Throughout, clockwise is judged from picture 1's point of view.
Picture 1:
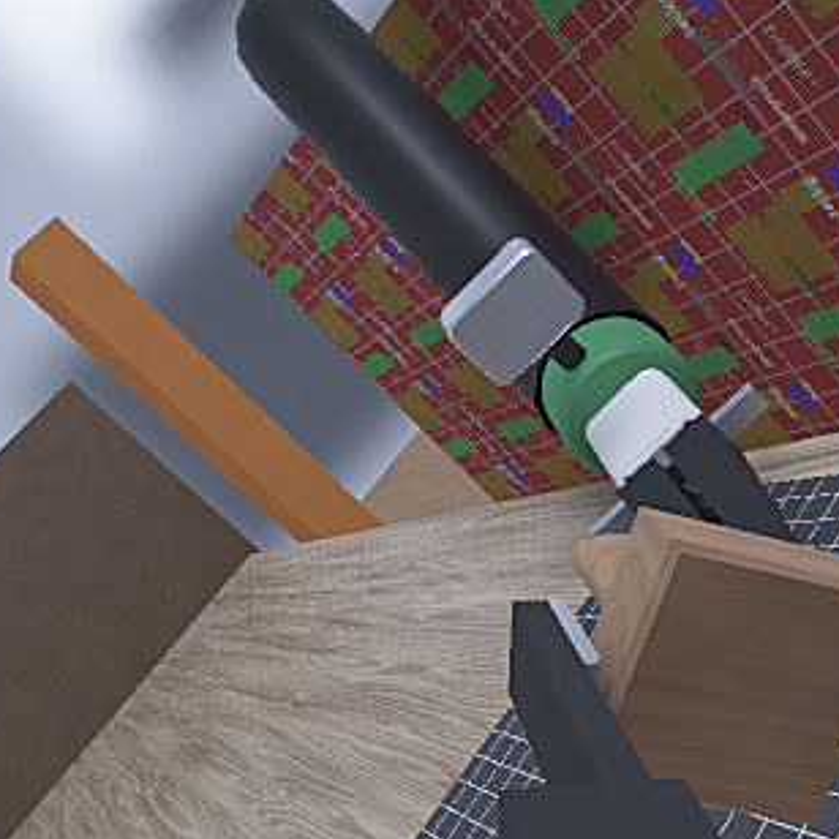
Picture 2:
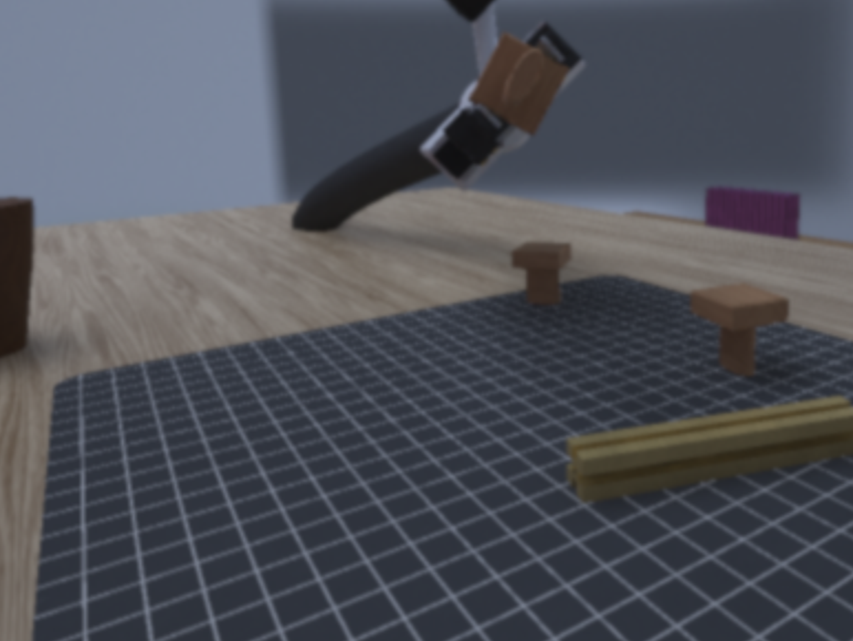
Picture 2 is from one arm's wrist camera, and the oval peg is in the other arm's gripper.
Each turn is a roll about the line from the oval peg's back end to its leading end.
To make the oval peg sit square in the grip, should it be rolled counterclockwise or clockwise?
Counterclockwise
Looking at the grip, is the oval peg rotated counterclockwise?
No
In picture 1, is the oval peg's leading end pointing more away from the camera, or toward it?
Away
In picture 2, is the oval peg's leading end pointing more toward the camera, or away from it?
Toward
